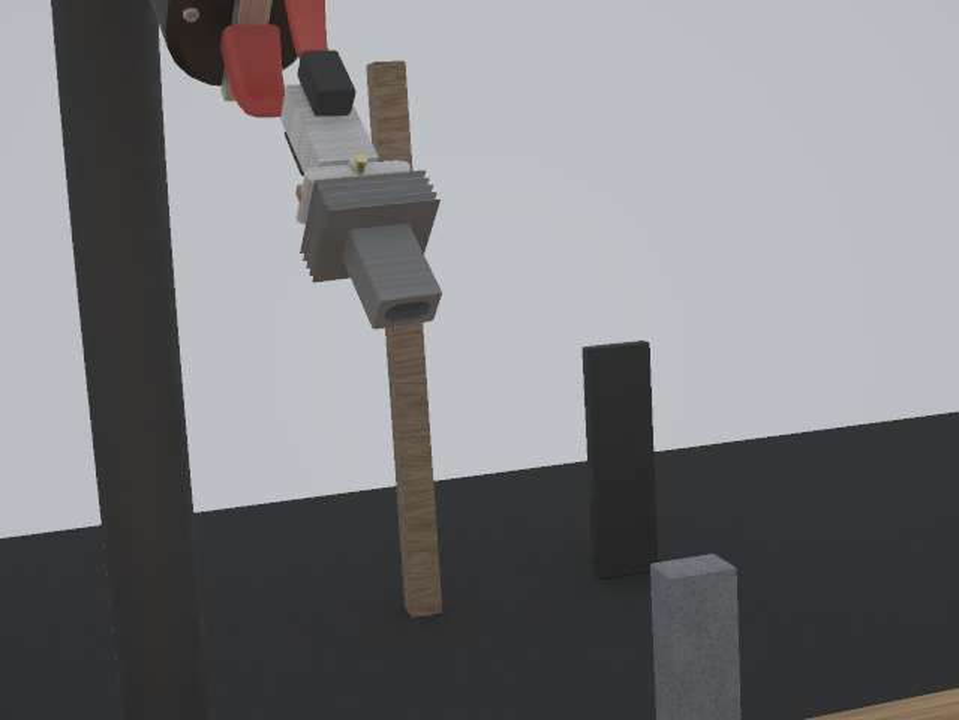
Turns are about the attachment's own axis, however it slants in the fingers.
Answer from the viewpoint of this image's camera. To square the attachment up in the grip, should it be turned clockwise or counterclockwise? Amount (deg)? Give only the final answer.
2° clockwise
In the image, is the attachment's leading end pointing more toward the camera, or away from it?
Toward
